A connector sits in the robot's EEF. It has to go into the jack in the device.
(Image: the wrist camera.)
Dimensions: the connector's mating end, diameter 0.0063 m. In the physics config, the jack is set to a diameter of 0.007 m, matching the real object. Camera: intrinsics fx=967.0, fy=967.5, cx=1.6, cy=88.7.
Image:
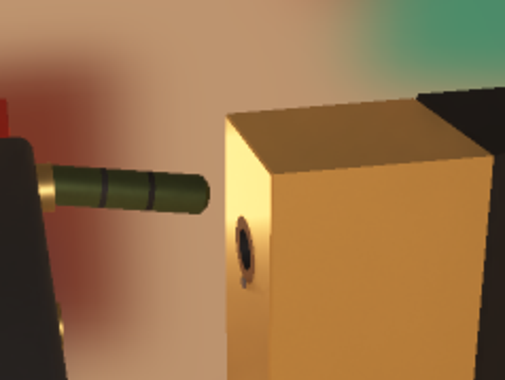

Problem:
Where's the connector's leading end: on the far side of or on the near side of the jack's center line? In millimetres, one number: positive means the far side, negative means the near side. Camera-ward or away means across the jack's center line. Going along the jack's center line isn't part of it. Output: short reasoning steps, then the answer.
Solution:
Tip at [205, 194], jack at [244, 249]
Gap along the axis ≈ 7.4 mm
Pushed straight in, it lands at [252, 191]
Its miss has a component of 14.1 px to the near side
Scale that way ≈ 1.52 px/mm
Offset = 14.1 / 1.52 = 9.3 mm
Answer: -9.3
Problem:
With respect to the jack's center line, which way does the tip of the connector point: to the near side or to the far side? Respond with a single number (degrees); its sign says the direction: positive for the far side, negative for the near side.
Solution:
5
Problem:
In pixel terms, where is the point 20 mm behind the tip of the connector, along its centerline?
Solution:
[82, 186]
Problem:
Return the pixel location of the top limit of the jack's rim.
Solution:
[242, 228]
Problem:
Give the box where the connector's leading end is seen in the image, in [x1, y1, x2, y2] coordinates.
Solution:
[201, 181, 209, 208]
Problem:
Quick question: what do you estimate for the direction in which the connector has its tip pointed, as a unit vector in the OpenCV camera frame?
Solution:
[0.99, 0.07, 0.08]
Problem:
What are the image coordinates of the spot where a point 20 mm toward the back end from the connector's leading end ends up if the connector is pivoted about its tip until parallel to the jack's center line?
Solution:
[81, 205]
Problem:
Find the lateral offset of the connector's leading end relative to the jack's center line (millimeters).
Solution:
13.1 mm
